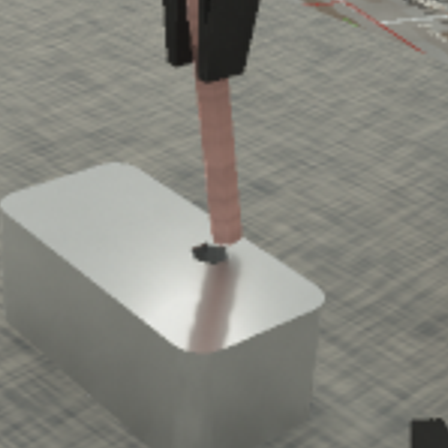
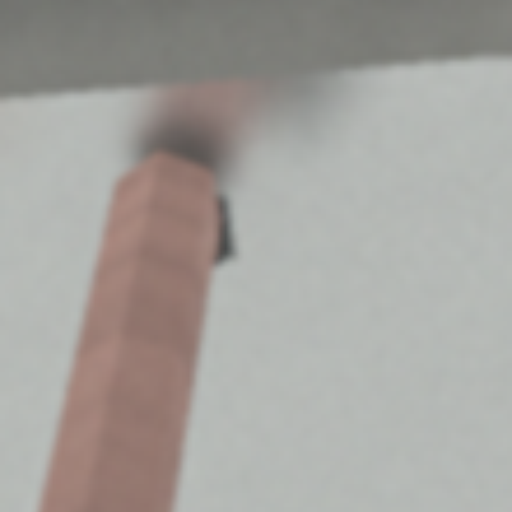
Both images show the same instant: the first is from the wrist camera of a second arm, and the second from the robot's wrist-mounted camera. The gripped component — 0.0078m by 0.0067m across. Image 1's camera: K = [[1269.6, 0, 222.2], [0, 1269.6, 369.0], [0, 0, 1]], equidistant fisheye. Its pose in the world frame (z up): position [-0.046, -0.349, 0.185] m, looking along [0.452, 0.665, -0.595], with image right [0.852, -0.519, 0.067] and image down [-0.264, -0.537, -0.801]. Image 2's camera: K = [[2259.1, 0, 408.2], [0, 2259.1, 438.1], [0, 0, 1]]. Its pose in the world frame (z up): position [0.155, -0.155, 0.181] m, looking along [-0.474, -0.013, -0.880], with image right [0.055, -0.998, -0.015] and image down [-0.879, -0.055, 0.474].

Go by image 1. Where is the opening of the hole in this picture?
(210,253)
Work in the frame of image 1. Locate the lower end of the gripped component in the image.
(226,236)
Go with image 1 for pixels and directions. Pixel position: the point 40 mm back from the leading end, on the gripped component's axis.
(212,85)
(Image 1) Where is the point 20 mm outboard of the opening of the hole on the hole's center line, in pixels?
(216,176)
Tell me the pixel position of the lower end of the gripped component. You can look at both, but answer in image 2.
(169,198)
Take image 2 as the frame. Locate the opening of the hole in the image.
(173,234)
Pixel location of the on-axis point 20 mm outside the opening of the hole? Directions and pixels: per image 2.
(139,358)
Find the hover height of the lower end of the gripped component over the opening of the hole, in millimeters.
3.3 mm
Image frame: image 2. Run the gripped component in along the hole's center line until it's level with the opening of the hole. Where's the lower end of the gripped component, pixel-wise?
(174,180)
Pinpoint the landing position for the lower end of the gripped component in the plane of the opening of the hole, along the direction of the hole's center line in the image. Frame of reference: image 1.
(225,249)
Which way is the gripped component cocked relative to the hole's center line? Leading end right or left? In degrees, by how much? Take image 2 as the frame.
Left, 2.4°
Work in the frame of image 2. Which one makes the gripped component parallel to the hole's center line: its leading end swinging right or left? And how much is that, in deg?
Right, 2.4°
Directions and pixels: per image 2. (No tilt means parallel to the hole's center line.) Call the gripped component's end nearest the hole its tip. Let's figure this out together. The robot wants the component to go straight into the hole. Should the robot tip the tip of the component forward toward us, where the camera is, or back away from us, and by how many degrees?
Back away from us, 9.6 degrees.
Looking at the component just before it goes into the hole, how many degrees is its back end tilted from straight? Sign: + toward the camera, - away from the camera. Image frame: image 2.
-9.6°
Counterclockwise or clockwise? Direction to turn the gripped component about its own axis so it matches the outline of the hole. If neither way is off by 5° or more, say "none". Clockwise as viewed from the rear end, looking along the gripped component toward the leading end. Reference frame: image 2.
none
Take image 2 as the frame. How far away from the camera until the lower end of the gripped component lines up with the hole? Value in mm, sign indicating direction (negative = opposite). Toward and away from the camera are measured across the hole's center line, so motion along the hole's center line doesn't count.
4.0
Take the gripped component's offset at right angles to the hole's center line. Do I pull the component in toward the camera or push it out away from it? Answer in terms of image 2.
Push it out away from the camera, 4.0 mm.
